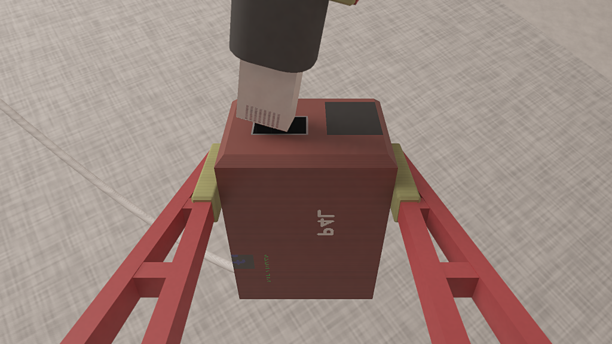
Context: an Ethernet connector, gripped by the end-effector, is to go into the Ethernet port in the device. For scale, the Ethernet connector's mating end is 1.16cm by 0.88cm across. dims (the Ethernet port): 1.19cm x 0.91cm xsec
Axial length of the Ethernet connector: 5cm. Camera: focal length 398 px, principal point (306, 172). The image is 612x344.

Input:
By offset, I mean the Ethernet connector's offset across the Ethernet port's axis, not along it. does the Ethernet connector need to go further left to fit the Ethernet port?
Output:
no
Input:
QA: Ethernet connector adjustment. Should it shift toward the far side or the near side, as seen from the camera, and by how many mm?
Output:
Far side, 1.0 mm
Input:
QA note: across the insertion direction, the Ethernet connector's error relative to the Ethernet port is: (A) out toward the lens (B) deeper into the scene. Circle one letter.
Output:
A
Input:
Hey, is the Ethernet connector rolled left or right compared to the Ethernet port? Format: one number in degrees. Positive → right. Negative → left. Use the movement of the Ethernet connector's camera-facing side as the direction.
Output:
-14
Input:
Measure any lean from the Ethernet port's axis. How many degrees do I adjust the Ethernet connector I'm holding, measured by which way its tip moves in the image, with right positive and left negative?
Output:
10°
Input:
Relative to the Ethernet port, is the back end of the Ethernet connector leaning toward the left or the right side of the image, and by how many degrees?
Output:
Toward the right side, 10 degrees
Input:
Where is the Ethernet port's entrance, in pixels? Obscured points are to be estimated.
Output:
(280, 125)
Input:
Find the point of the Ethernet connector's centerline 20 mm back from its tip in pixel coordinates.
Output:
(277, 29)
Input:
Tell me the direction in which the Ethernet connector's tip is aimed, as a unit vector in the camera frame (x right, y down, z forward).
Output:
[-0.17, 0.75, 0.64]
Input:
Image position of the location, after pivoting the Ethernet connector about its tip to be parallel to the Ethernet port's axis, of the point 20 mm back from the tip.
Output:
(259, 28)
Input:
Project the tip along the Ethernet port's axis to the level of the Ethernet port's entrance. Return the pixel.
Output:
(266, 128)
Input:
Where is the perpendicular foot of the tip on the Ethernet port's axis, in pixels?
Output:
(279, 114)
